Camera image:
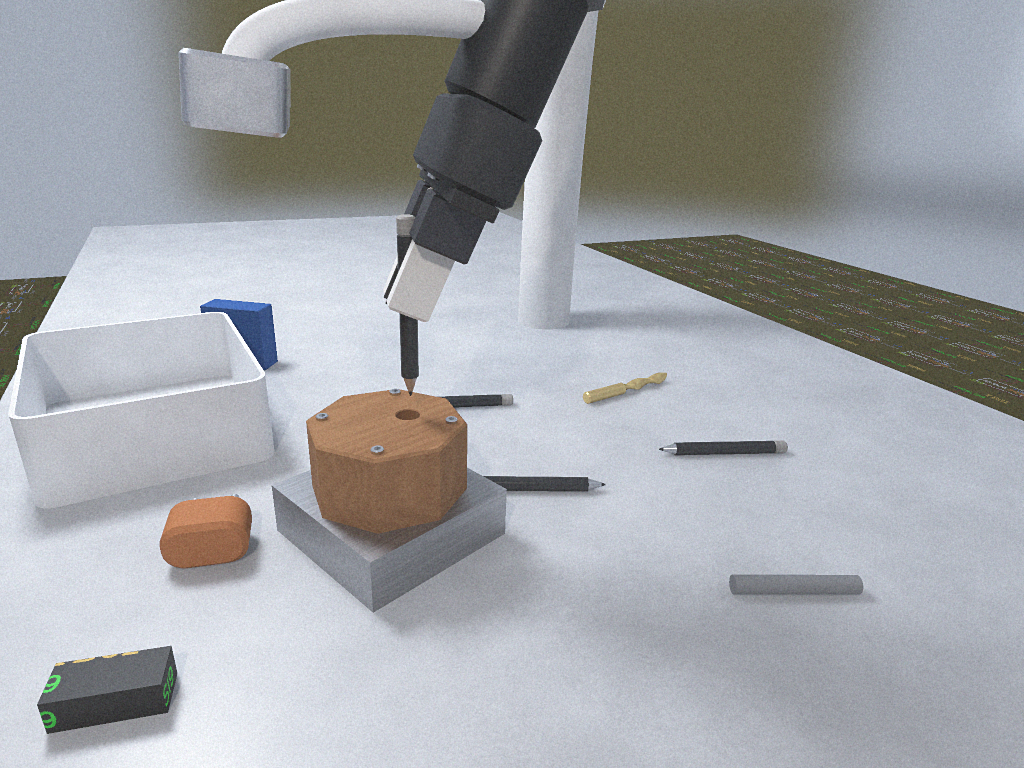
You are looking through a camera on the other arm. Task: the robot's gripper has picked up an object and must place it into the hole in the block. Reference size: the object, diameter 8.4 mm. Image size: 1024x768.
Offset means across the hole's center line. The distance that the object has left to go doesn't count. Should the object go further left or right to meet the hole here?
left
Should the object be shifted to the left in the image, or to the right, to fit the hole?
It should be shifted to the left.
